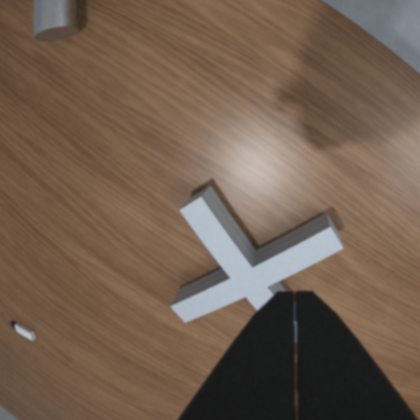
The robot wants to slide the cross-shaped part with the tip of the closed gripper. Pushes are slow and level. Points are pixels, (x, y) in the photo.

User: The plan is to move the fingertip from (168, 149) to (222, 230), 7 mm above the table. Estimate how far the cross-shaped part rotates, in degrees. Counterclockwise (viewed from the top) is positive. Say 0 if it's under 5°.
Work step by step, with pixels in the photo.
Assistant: In the photo, it goes mostly down.
The center of mass is at (250, 273). Projected to the push's height, it's at (251, 269).
The push's line passes through the center of mass.
Pushing down, through the center of mass, slides it with almost no turn.
Answer: 0
